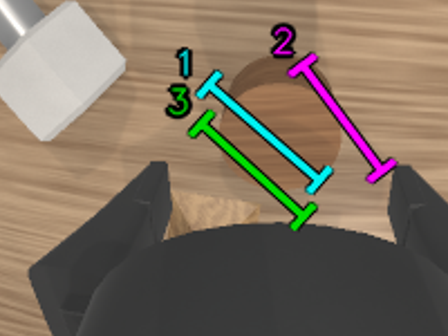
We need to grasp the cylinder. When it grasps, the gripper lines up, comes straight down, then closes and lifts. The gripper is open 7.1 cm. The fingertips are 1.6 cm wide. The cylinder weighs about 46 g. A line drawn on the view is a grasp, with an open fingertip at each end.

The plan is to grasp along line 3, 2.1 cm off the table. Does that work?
No.
